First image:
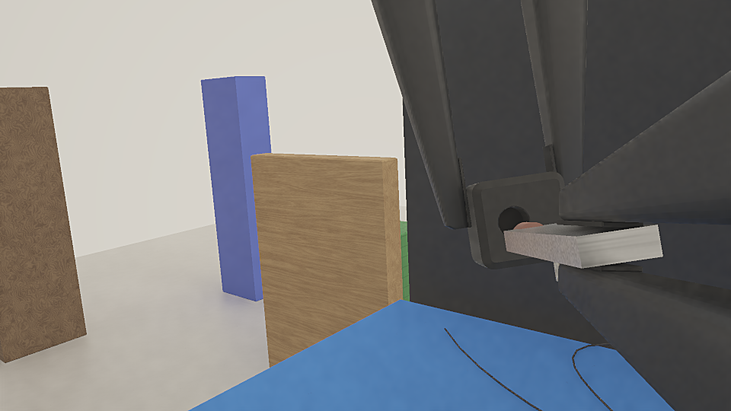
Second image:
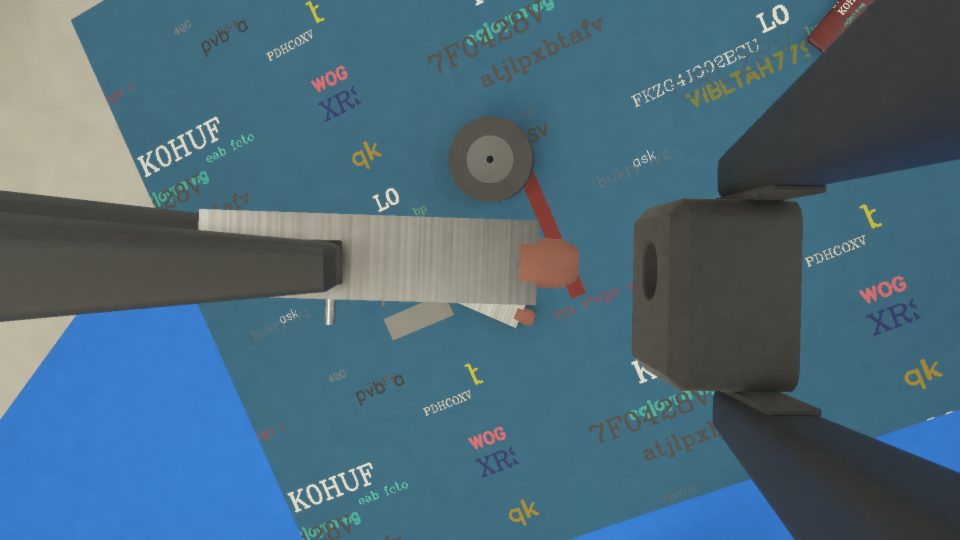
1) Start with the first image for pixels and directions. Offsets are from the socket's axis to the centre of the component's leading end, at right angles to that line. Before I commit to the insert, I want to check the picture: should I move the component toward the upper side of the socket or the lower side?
Move it toward the upper side in the picture.
